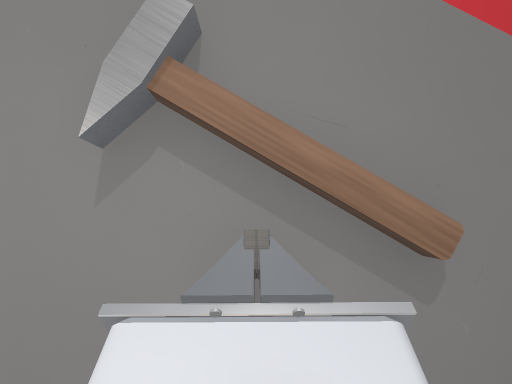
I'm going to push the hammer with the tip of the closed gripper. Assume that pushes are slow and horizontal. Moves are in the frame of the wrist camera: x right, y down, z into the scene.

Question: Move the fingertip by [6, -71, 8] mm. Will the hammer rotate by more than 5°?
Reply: Yes.

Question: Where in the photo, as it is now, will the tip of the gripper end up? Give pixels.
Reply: [266, 115]

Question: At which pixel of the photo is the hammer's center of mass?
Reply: [163, 73]

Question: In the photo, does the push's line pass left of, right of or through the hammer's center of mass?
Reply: Right of it

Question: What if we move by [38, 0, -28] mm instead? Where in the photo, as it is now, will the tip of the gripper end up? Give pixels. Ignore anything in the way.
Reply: [335, 242]

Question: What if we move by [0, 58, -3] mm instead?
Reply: [256, 335]

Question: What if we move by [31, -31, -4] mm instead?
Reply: [311, 179]

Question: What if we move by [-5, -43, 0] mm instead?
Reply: [248, 160]
